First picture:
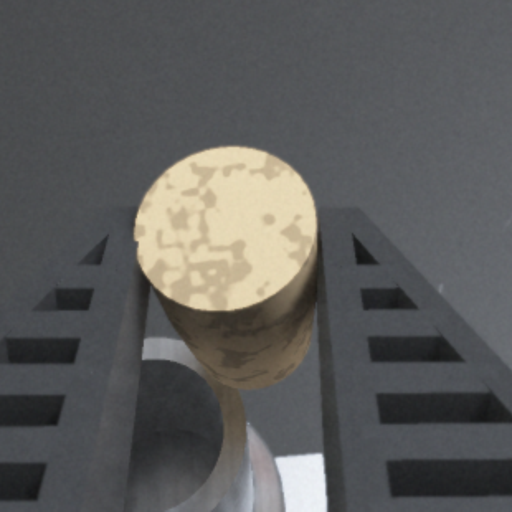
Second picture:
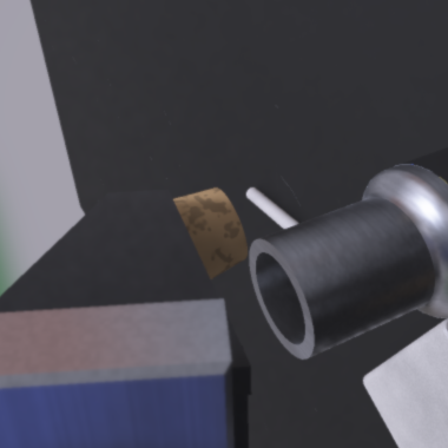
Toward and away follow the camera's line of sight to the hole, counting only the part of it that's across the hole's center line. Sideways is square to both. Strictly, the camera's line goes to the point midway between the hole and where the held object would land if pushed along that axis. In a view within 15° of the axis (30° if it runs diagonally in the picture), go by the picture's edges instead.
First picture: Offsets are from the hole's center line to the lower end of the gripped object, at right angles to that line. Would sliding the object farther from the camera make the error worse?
Yes

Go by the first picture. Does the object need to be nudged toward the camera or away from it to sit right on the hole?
Toward it

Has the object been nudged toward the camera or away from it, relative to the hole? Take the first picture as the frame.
Away from it

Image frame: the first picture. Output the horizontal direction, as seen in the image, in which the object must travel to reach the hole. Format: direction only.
left

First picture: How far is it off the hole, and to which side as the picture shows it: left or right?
14.5 mm to the right

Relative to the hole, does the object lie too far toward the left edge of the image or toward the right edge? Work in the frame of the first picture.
It lies too far toward the right edge.

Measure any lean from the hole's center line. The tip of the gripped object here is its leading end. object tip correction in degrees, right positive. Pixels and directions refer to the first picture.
-4

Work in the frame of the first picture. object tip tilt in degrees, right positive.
4
